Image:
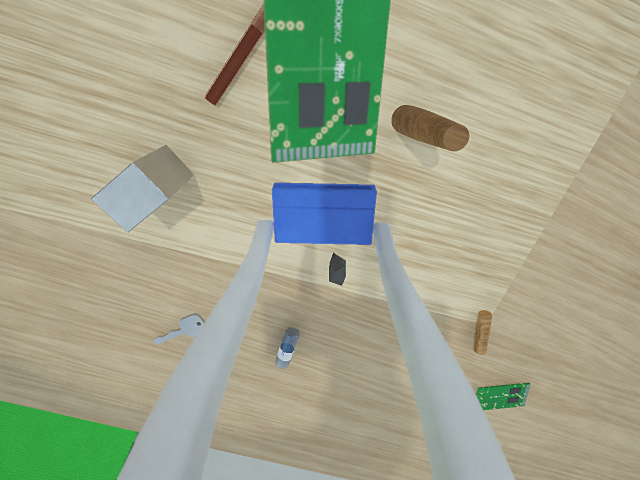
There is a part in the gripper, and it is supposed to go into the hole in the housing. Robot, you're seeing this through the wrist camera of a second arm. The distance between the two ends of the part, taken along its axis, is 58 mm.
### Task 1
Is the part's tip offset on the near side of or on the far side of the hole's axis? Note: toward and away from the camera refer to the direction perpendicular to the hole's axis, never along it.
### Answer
Near side
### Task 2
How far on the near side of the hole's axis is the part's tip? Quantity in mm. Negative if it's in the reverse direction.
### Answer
18.0
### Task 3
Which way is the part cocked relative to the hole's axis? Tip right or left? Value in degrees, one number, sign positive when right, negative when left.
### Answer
-0.5
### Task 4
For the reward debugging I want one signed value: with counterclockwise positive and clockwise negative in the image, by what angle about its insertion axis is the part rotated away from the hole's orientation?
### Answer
20.7°
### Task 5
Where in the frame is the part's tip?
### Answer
(325, 157)
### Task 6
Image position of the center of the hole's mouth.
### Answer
(324, 186)
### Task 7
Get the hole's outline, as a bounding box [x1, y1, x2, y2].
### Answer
[276, 183, 371, 189]
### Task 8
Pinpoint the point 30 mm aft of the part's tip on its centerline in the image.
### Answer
(328, 49)
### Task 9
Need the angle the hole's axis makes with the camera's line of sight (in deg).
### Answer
67.7°
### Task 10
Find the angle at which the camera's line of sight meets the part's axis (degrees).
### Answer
71.7°
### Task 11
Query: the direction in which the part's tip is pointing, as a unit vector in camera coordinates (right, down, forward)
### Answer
[-0.03, 0.86, 0.51]
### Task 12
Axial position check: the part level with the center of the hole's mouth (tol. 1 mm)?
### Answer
No
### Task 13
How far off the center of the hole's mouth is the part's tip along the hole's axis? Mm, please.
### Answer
17.2 mm
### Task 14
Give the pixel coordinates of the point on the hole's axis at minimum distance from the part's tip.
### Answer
(325, 141)
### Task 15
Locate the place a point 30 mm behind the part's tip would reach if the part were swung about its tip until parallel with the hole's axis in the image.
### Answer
(327, 49)
